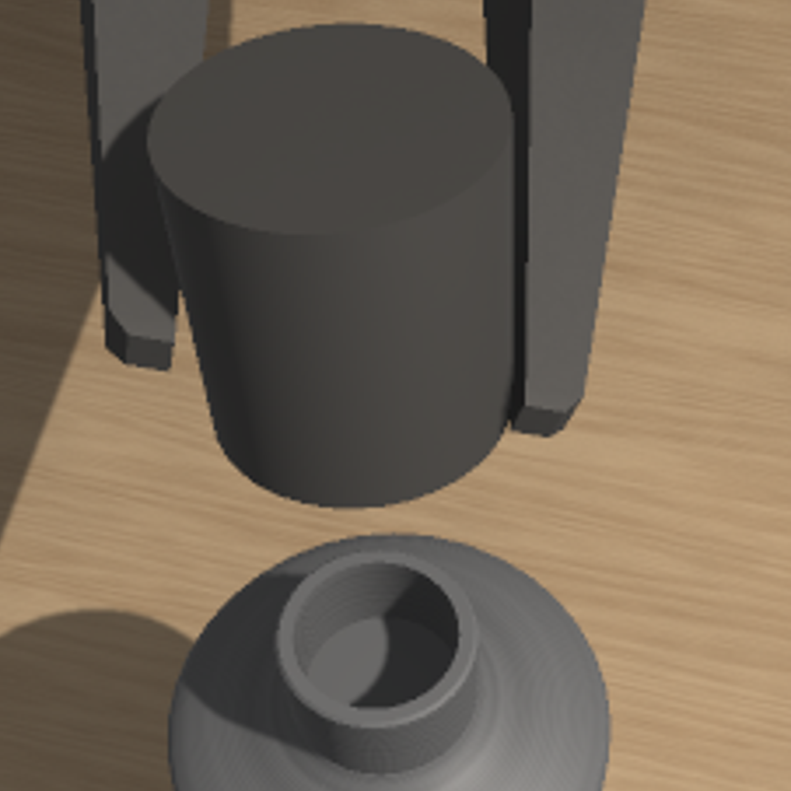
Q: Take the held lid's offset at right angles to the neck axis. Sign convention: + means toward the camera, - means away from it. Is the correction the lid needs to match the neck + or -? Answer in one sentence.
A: The correction is +.
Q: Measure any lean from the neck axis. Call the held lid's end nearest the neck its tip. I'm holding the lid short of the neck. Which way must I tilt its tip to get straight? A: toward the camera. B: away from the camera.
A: B
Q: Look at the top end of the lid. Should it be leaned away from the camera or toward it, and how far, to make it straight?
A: Toward the camera, 10 degrees
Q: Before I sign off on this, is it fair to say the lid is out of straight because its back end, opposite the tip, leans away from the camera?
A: Yes
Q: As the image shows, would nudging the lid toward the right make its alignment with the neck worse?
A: Yes
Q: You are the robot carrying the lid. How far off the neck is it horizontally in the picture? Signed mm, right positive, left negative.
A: +1.5 mm
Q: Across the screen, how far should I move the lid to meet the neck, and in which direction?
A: 1.5 mm to the left
